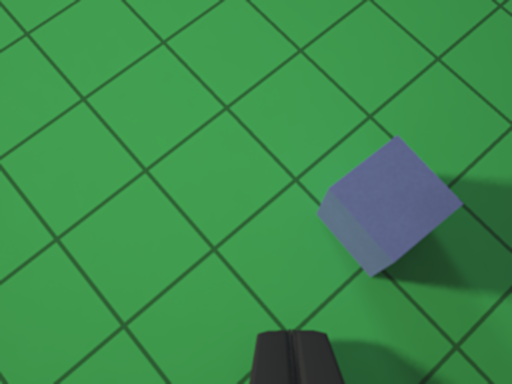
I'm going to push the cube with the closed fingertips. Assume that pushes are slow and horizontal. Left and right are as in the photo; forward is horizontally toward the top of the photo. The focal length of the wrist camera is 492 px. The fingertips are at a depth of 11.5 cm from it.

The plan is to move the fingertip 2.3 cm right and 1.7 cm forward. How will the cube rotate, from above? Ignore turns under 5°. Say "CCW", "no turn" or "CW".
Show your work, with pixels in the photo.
The push goes from (291, 335) to (385, 264).
In the photo, it goes mostly right.
The center of mass is at (383, 209). Projected to the push's height, it's at (377, 215).
The push's line passes below the center of mass.
Pushing right, below the center of mass, turns it counterclockwise.
Answer: CCW
